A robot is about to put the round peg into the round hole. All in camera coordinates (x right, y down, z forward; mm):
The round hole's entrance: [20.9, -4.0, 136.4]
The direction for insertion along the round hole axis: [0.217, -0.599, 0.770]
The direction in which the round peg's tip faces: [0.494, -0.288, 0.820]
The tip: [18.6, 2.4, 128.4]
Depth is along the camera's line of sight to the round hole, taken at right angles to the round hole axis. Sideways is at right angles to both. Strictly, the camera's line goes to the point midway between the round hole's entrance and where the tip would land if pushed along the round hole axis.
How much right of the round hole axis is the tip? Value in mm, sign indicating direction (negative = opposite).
0.0

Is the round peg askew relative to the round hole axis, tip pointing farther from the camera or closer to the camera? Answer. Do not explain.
Farther

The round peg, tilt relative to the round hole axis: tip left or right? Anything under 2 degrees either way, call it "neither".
Right
